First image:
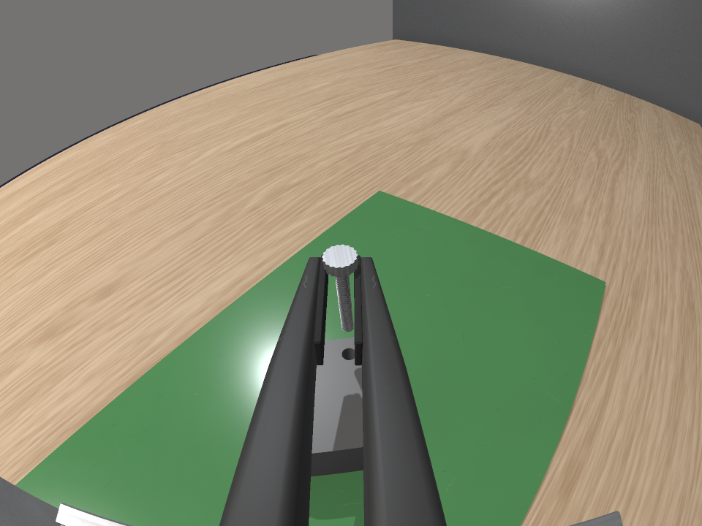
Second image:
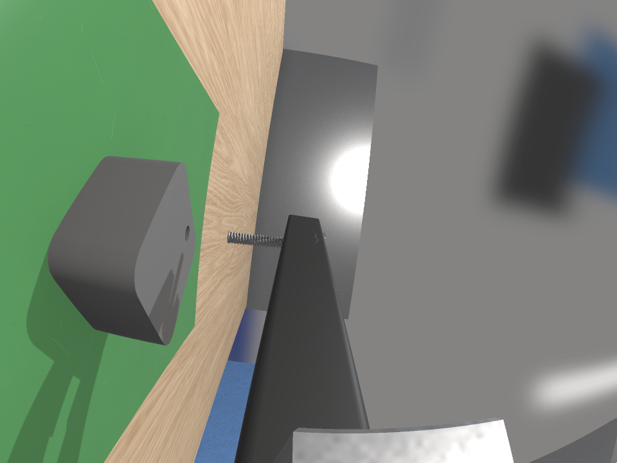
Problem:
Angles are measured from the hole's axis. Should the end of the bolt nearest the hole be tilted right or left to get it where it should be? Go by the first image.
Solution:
left

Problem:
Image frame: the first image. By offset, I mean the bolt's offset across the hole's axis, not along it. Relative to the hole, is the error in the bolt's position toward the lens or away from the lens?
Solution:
Away from the lens

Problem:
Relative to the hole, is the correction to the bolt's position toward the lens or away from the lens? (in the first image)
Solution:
Toward the lens
